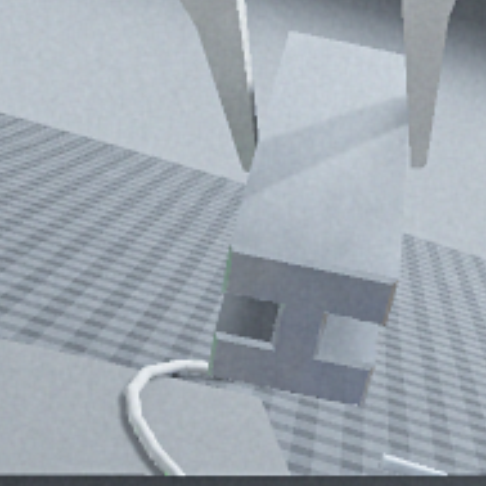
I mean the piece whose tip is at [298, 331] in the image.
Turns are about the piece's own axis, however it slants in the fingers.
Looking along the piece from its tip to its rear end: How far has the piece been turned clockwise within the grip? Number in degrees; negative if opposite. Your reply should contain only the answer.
15.1
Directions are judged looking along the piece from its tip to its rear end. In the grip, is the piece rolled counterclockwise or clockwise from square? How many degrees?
Clockwise, 15.1 deg
